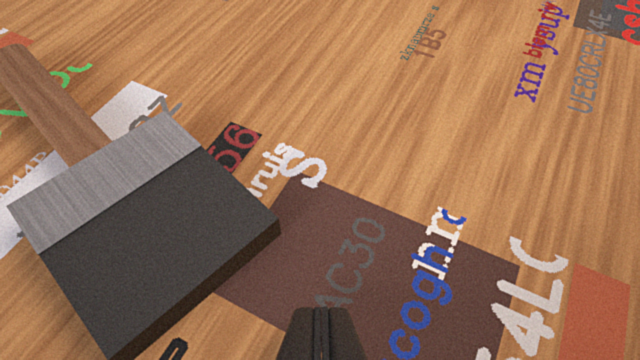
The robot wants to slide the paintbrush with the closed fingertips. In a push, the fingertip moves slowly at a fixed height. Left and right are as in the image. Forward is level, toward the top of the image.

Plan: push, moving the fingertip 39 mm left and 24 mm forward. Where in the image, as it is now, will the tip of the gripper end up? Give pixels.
(208, 242)

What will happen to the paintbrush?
It slides along with almost no turn.

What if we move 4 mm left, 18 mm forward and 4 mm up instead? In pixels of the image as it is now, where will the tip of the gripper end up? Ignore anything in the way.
(307, 253)
